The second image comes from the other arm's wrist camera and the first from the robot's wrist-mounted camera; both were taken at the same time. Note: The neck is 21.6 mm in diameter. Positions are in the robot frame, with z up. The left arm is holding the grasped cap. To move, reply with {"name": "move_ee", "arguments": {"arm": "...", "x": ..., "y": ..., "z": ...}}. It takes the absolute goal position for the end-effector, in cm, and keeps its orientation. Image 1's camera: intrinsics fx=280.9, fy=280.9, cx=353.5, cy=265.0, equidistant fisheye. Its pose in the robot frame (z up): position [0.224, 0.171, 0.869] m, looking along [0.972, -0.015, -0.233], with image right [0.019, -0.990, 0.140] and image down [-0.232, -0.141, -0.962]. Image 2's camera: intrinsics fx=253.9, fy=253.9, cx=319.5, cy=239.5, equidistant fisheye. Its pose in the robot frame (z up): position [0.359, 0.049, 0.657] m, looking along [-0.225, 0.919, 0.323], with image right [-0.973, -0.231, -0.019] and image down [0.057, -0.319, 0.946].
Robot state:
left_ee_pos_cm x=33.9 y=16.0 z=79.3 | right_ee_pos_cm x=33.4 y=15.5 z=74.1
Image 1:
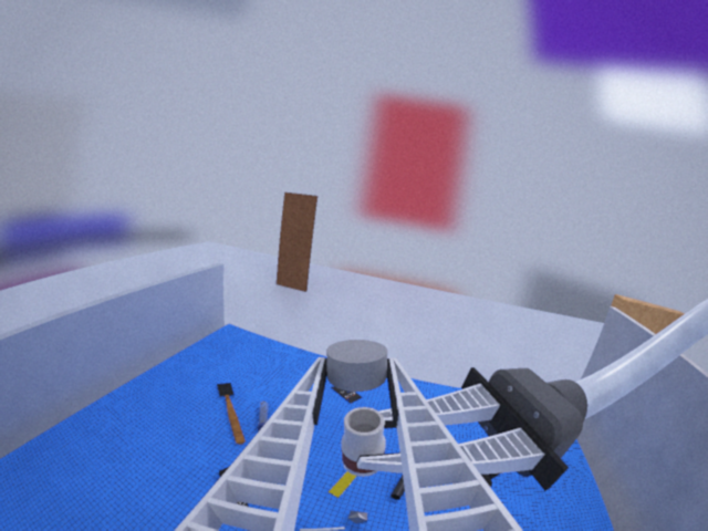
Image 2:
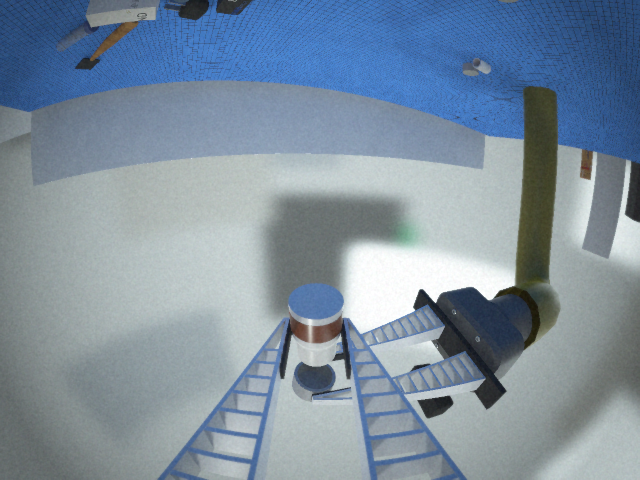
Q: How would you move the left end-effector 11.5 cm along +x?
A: {"name": "move_ee", "arguments": {"arm": "left", "x": 45.4, "y": 16.0, "z": 79.3}}
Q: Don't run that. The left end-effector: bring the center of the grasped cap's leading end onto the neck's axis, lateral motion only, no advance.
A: {"name": "move_ee", "arguments": {"arm": "left", "x": 33.9, "y": 15.6, "z": 79.4}}
